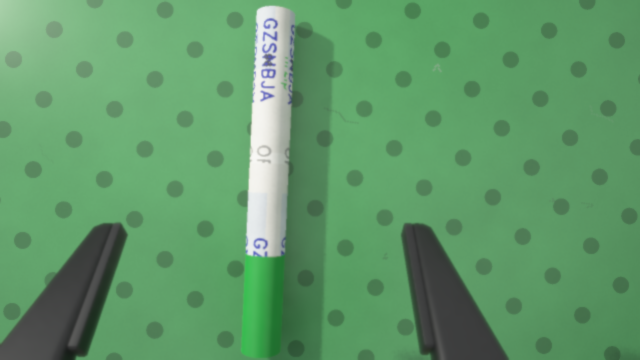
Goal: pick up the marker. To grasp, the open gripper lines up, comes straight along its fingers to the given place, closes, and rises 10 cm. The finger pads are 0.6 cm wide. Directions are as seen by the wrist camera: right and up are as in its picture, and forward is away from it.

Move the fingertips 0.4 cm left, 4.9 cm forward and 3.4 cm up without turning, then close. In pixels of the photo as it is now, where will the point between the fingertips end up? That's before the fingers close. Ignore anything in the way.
(270, 127)

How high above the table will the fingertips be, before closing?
2.0 cm

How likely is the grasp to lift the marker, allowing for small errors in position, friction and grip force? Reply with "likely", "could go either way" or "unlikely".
unlikely

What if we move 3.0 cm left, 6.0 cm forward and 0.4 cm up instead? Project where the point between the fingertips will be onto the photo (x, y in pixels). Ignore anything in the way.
(209, 202)

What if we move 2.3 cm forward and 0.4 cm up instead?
(273, 209)

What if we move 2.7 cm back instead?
(247, 242)

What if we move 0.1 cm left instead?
(261, 228)

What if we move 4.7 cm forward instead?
(280, 214)

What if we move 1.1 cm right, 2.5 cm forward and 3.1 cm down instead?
(306, 312)
